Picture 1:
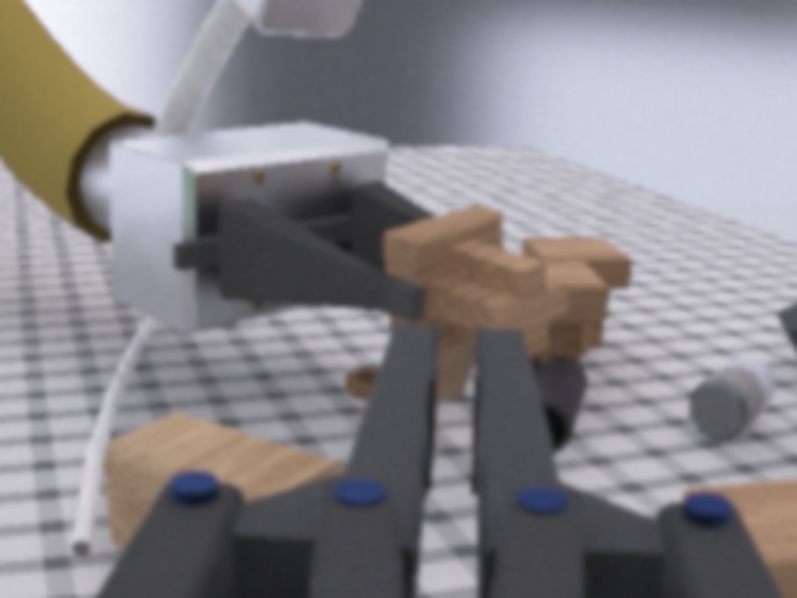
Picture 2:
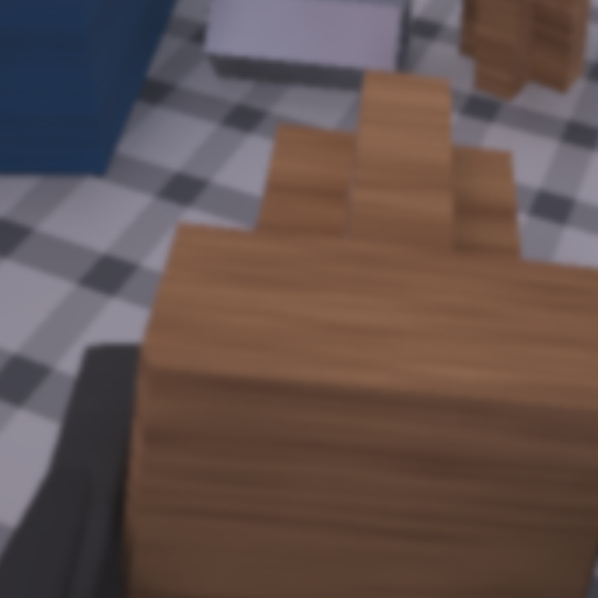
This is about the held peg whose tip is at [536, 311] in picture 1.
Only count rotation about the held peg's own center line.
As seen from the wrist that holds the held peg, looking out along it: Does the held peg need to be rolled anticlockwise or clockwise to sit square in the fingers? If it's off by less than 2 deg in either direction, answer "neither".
anticlockwise
